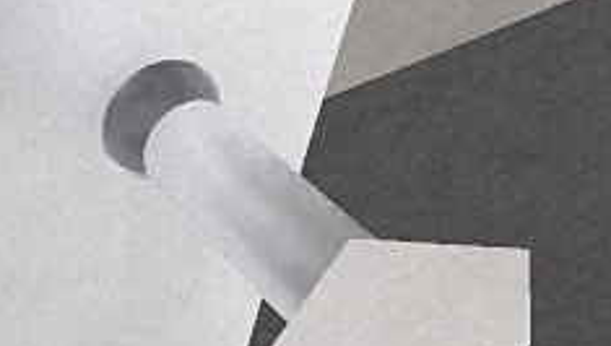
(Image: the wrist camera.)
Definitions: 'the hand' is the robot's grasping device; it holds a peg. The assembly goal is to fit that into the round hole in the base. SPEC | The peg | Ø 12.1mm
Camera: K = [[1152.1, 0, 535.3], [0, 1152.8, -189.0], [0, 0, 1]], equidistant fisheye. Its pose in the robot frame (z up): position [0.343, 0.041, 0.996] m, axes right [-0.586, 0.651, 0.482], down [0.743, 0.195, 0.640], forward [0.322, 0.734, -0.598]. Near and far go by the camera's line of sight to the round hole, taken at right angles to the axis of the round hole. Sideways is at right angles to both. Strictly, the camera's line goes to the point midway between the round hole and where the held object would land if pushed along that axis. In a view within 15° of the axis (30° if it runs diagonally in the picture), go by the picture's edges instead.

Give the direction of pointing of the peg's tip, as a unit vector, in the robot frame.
[0.43, 0.00, -0.90]
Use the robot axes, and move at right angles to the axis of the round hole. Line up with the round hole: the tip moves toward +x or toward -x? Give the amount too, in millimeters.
-x, 0.7 mm
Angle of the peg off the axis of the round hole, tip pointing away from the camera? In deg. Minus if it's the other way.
0
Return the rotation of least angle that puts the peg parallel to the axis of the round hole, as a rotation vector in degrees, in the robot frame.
[0, 0, 0]
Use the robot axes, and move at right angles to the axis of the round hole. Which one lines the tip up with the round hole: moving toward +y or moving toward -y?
-y
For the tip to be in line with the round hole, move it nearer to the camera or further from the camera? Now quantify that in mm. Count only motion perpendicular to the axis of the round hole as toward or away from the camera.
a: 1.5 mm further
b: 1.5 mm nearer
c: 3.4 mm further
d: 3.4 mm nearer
b
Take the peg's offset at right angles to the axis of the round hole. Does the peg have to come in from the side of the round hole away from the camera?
Yes
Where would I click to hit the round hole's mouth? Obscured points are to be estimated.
[162, 120]
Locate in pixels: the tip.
[190, 146]
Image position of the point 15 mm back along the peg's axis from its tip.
[258, 212]
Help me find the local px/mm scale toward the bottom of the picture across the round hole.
8.3
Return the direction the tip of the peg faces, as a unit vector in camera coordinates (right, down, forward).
[-0.69, -0.26, 0.68]
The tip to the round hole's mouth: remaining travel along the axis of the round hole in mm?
5.1 mm
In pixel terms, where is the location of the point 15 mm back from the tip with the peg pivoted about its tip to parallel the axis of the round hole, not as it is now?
[258, 212]
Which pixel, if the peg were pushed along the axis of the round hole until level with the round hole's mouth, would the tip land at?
[170, 126]
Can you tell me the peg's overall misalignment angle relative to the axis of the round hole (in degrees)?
0°
